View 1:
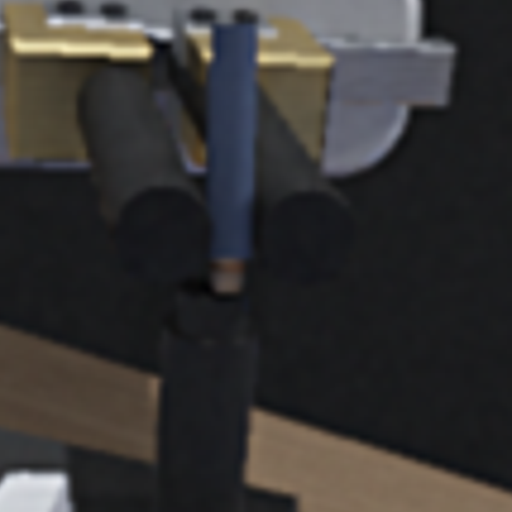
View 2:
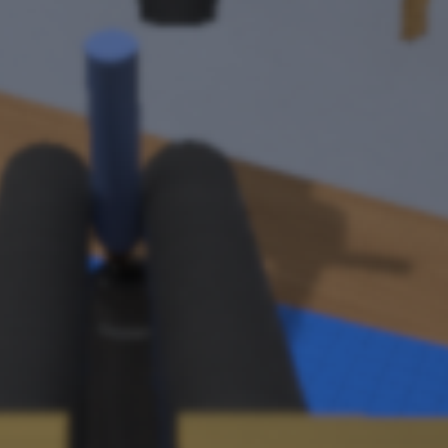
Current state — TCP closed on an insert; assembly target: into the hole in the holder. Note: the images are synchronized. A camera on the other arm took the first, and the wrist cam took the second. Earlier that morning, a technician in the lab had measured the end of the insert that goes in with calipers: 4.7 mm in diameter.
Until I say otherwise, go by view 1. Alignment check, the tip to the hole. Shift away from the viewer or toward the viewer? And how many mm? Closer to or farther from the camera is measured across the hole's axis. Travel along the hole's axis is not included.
away, 2.4 mm
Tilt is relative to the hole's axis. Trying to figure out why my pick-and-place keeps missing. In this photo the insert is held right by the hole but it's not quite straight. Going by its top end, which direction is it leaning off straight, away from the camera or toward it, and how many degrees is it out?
Away from the camera, 17°
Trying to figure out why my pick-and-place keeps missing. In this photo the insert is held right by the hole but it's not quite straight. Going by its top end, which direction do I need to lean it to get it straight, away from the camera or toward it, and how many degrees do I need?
Toward the camera, 17°
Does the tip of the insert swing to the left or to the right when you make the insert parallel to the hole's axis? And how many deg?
left, 3 deg
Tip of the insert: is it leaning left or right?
Right.
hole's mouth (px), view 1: (214, 288)
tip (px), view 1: (225, 291)
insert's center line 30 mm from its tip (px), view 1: (232, 77)
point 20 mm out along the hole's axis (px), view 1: (224, 154)
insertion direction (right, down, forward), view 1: [-0.10, 0.88, 0.46]
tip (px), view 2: (119, 259)
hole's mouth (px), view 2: (128, 272)
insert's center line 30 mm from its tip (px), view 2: (113, 91)
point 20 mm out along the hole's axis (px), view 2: (125, 140)
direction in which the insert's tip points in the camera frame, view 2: [0.07, 0.83, 0.55]
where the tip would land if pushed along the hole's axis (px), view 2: (119, 263)
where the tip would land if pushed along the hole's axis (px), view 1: (225, 295)
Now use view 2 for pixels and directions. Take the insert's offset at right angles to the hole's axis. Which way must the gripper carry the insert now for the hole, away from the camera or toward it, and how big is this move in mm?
Toward the camera, 2.7 mm.
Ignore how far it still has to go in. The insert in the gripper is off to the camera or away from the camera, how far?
Away from the camera, 2.7 mm.
